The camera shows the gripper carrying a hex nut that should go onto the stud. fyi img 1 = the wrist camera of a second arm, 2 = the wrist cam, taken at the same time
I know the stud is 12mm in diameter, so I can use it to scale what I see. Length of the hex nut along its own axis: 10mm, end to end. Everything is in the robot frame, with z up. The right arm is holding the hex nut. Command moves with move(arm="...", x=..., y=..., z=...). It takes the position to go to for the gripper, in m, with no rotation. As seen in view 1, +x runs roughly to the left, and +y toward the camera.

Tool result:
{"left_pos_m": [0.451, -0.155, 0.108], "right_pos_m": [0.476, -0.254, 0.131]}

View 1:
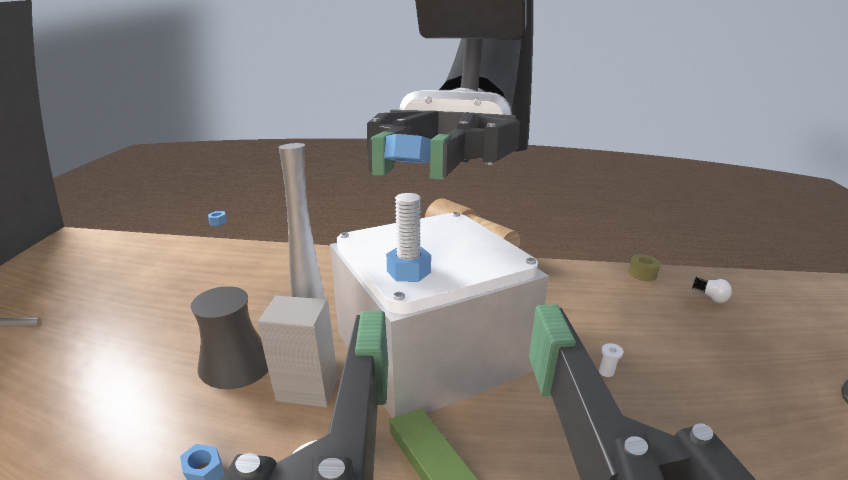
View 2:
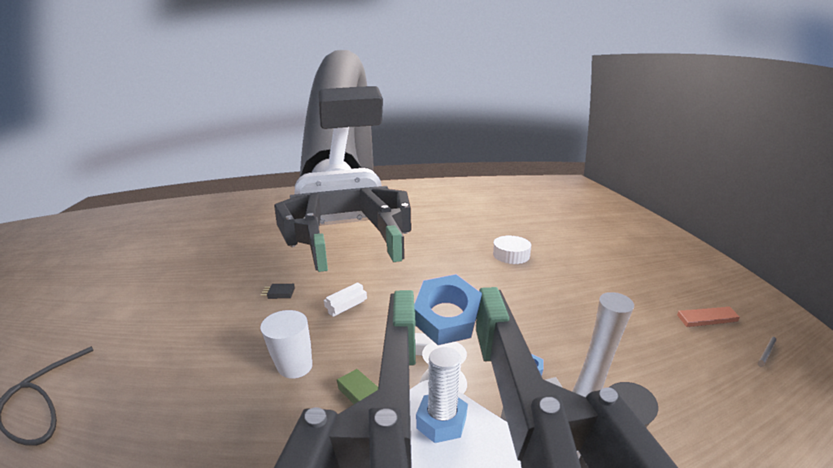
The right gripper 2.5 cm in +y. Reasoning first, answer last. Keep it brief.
Now at [0.476, -0.254, 0.131]
Move by [0.000, 0.025, 0.000]
x: 0.476 + 0.000 = 0.476
y: -0.254 + 0.025 = -0.229
z: 0.131 + 0.000 = 0.131
Final answer: move(arm="right", x=0.476, y=-0.229, z=0.131)
